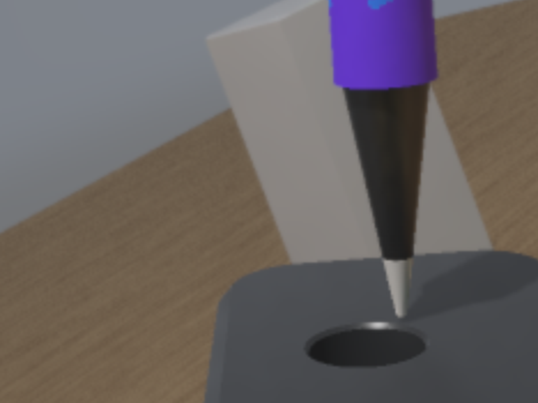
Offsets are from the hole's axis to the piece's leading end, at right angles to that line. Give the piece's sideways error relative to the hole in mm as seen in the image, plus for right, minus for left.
+2.8 mm
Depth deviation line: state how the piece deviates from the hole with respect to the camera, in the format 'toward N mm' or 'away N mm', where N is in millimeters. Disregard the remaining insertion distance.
away 4.3 mm
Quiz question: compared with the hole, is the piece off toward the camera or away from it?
Away from it
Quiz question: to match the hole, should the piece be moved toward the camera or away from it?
Toward it
